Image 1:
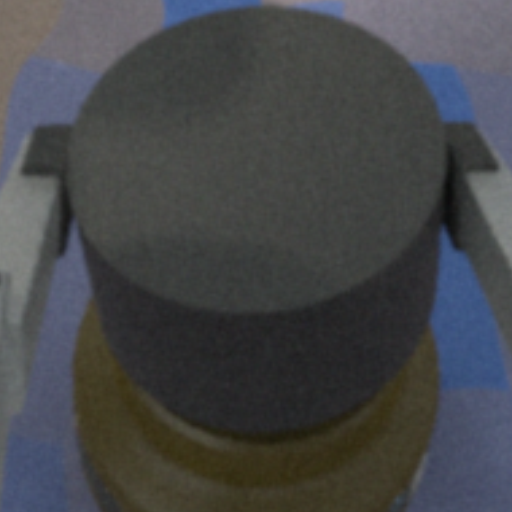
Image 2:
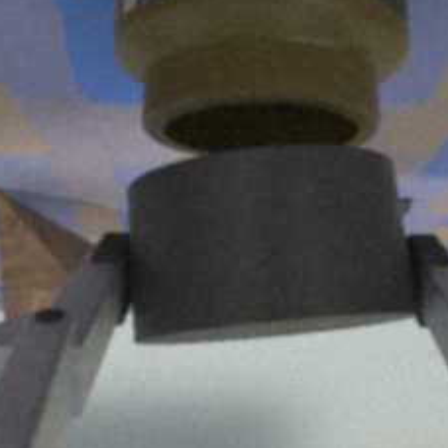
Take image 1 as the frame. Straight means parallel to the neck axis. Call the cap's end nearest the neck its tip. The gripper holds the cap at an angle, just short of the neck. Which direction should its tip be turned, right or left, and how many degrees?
Left, 6 degrees

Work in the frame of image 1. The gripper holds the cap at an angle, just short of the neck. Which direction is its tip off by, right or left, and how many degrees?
Right, 6 degrees

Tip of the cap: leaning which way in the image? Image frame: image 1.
Right
